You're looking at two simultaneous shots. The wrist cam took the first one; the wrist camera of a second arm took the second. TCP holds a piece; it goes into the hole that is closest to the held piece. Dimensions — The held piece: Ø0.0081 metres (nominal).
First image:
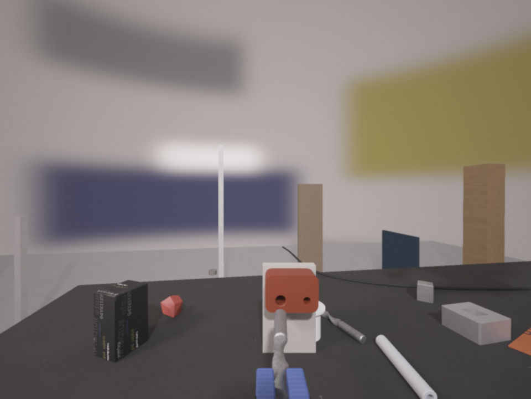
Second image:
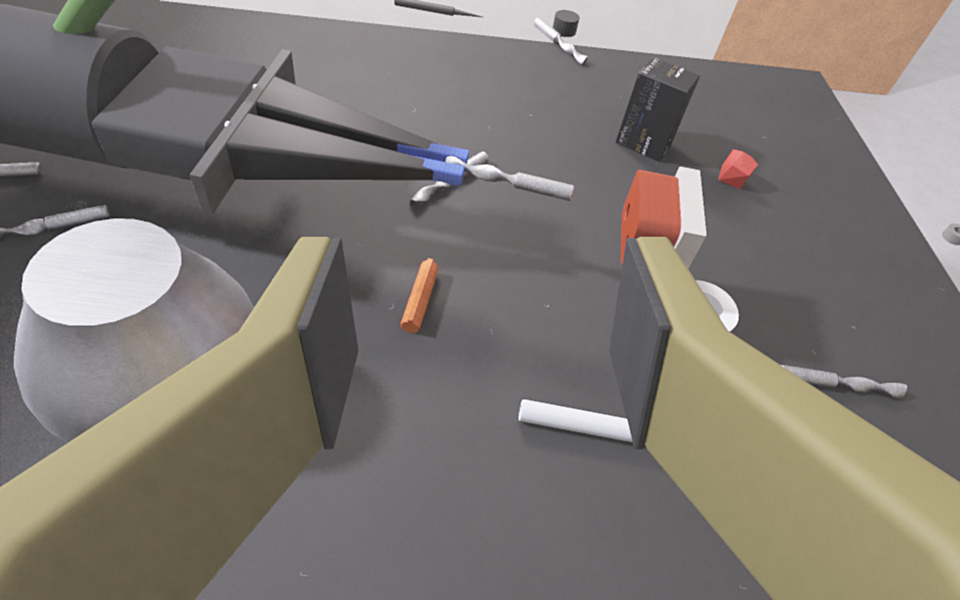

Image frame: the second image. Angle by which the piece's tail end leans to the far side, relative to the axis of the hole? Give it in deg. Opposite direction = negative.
+4
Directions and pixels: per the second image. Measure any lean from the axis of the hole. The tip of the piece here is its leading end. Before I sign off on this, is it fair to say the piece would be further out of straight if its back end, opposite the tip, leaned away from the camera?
Yes
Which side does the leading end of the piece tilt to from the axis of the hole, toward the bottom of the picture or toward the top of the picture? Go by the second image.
down
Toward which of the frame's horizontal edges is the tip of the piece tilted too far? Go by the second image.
Toward the bottom edge
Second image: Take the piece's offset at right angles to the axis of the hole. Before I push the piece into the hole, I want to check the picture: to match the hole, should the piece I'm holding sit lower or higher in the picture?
lower
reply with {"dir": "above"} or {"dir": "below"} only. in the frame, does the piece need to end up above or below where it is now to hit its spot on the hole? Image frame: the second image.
{"dir": "below"}
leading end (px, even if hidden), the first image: (280, 314)
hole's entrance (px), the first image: (280, 300)
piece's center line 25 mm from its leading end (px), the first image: (280, 335)
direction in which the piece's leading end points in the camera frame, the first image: [0.08, -0.02, 1.00]
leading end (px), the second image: (573, 193)
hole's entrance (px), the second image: (627, 211)
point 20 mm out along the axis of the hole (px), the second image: (588, 204)
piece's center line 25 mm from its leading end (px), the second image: (525, 182)
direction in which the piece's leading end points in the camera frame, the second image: [0.97, 0.25, -0.07]
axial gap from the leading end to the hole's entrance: 28.9 mm
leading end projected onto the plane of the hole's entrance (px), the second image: (628, 204)
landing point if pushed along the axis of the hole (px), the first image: (277, 297)
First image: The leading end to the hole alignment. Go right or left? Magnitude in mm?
1.8 mm right
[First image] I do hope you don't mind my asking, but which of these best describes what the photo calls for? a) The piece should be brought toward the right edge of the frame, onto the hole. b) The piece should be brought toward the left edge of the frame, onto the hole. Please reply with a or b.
a
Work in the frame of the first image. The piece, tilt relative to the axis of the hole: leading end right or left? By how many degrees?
4° right
